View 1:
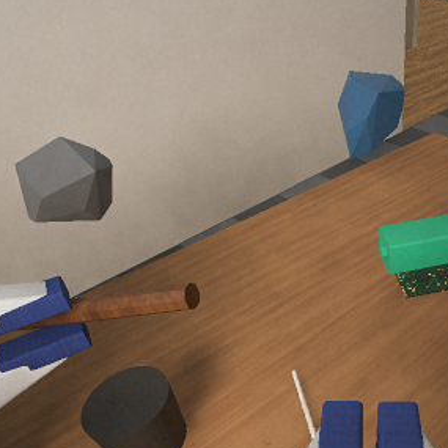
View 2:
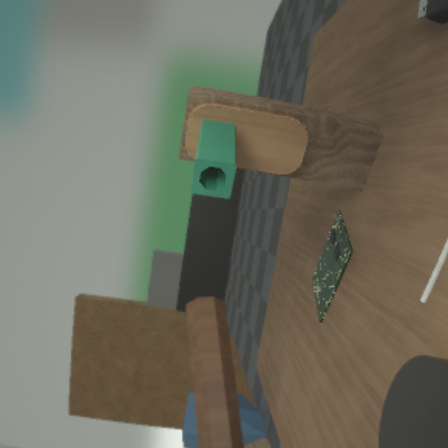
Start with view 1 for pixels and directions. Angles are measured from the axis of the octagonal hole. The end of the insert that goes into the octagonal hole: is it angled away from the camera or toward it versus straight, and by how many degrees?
Toward the camera, 19.3°
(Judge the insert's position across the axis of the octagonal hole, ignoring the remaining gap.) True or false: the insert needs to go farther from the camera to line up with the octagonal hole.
True
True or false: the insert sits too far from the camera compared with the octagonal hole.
False
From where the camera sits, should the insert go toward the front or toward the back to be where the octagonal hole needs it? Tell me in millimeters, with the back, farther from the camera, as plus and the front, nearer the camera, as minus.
+3.8 mm
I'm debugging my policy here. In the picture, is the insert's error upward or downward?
Downward
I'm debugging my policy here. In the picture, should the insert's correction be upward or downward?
Upward
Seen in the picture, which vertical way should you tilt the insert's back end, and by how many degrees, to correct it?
Down, 3.3°
